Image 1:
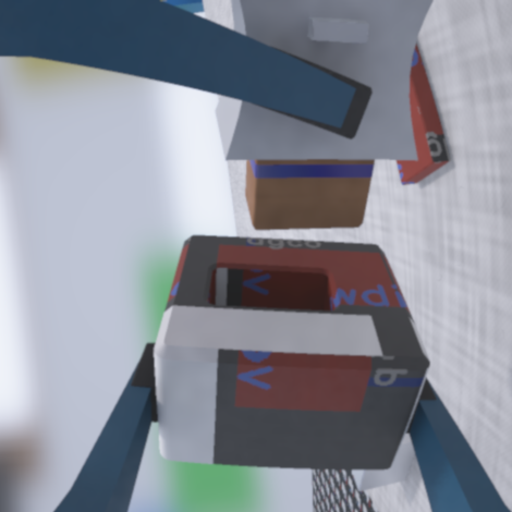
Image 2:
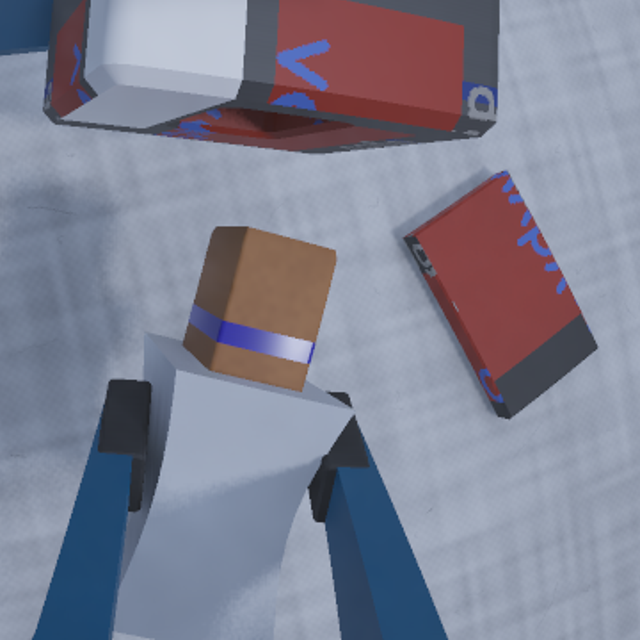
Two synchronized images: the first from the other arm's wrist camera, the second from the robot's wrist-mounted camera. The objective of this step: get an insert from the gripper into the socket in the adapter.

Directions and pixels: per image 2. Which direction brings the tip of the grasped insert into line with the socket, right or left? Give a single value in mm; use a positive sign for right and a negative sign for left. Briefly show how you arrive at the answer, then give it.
Tip at (271, 237), socket at (253, 125)
Gap along the axis ≈ 16.1 mm
Pushed straight in, it lands at (279, 134)
Its miss has a component of 27.3 px right
Scale that way ≈ 6.57 px/mm
Offset = 27.3 / 6.57 = 4.2 mm
=> -4.2

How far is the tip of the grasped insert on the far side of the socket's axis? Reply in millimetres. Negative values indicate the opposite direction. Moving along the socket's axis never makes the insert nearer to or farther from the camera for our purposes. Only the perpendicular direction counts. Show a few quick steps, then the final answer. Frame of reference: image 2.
Image 2: tip at (271, 237), socket at (253, 125)
Image 1: tip at (302, 212), socket at (271, 285)
Let g be the gap along the axis, d the offset away from image 2's camera, and s the offset to the right in image 2
s ≈ 4.2 mm
In image 2 it looks 17.0 mm out along the axis: 0.99 g + 0.12 d = 17.0
In image 1 it looks 6.0 mm across the axis (right is positive): 0.9 d - 0.44 s = 6.0
Solving: g = 16.1 mm, d = 8.7 mm
=> +8.7

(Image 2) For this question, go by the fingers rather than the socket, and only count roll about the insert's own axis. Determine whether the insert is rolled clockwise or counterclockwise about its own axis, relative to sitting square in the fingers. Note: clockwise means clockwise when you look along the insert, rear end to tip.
clockwise

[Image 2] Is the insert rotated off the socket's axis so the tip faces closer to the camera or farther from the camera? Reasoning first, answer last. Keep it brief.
If it were straight, the insert would be seen about 91° from end-on
It's seen about 87° from end-on
Its rear end leans 91 - 87 = 4° closer to the camera, so its tip points farther from the camera
=> farther

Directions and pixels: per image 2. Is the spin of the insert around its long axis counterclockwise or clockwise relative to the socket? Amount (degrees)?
8° counterclockwise

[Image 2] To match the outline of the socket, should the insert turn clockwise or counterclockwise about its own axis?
clockwise

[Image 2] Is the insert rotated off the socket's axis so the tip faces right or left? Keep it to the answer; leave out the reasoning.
right

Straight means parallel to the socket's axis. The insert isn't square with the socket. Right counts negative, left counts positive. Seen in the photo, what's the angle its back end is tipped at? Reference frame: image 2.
9°
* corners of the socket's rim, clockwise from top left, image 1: (212, 264), (328, 269), (337, 308), (206, 302)
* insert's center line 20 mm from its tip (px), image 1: (310, 135)
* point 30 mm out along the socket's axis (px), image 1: (280, 164)
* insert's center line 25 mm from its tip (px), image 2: (230, 393)
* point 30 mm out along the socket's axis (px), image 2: (234, 330)
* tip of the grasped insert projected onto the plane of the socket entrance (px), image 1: (296, 271)
